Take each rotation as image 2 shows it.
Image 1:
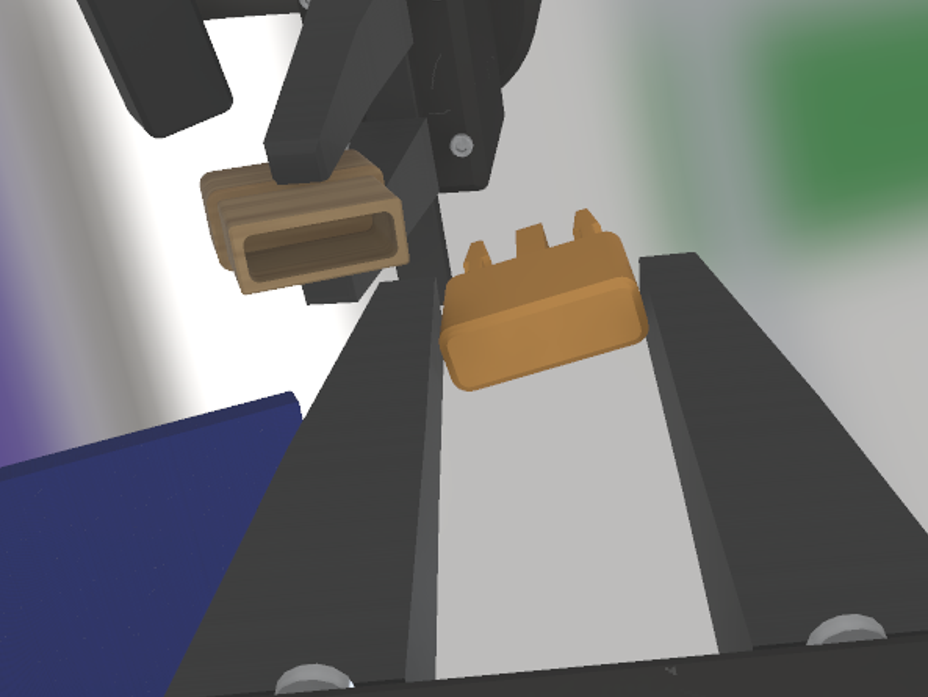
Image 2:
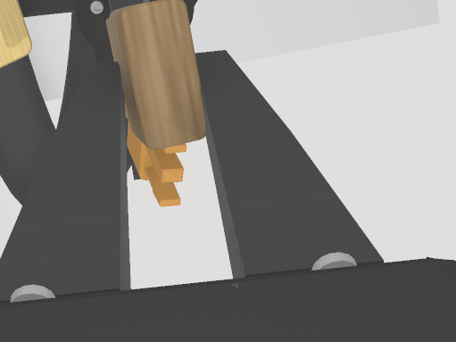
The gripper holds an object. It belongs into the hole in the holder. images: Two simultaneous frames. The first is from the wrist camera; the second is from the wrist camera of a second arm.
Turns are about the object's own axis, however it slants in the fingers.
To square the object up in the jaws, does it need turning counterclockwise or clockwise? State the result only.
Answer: Counterclockwise
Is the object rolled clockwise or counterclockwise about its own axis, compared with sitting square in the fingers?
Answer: Clockwise
